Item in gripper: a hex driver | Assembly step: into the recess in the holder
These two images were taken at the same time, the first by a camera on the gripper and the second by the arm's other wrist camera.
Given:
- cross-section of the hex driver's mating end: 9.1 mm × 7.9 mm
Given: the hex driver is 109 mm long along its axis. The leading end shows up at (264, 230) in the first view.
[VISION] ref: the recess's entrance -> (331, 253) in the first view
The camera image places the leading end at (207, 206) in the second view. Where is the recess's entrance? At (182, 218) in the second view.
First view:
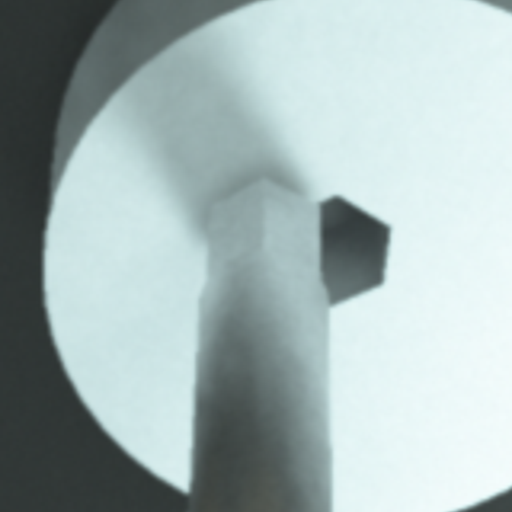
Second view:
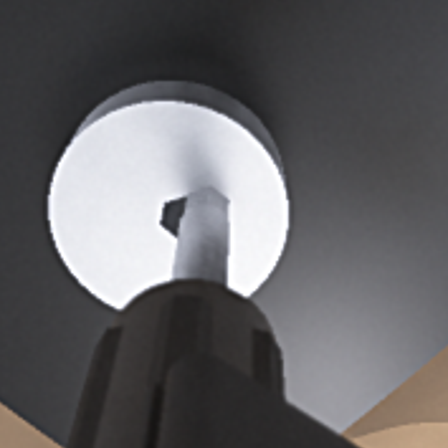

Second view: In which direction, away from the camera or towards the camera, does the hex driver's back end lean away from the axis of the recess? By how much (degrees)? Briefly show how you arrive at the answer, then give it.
Leading end at (207, 206)
50 mm back along its center line: (192, 344)
If it were straight, that would be at (191, 353)
The difference has a component of 8.1 px towards the camera
At about 6.15 px/mm, that's 8.1 / 6.15 = 1.3 mm
Its back end leans asin(1.3 / 50) = 1° that way, so its leading end points away from the camera
Answer: towards, 1 degree
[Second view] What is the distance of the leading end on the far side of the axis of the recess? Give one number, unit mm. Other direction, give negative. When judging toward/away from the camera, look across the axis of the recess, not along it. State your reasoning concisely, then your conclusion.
The second view: leading end at (207, 206), recess at (182, 218)
The first view: leading end at (264, 230), recess at (331, 253)
Let g be the gap along the axis, d the offset away from the second view's camera, and s the offset to the right in the second view
s ≈ 4.3 mm
In the second view it looks -2.8 mm out along the axis: 0.42 g + 0.91 d - 0.03 s = -2.8
In the first view it looks -2.0 mm out along the axis: 0.52 g - 0.37 d - 0.77 s = -2.0
Solving: g = 0.3 mm, d = -3.1 mm
Answer: -3.1
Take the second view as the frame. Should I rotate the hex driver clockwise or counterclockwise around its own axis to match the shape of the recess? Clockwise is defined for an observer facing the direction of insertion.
clockwise
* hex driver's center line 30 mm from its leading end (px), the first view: (260, 486)
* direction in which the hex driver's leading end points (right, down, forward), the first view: [0.04, -0.72, 0.69]
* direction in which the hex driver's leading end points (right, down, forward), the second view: [0.01, -0.38, 0.93]
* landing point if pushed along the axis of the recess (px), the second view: (207, 206)
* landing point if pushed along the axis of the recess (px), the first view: (264, 228)
